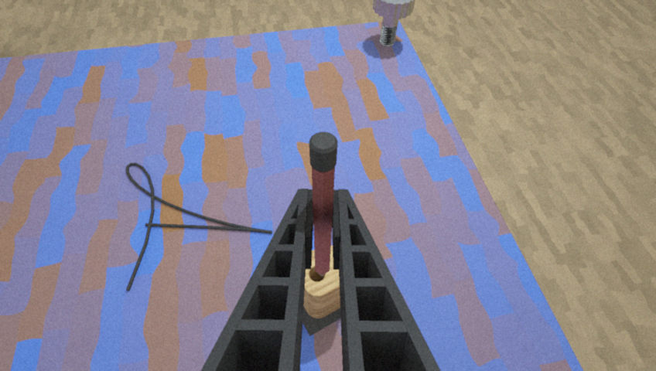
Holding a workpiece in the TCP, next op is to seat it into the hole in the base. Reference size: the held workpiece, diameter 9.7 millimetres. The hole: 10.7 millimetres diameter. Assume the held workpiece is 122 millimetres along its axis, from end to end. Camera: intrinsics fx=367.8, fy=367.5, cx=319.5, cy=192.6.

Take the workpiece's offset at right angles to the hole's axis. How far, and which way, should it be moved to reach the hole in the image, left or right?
3.3 mm left
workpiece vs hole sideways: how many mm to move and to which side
3.3 mm, left
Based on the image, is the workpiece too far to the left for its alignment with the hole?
No
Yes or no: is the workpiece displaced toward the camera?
Yes
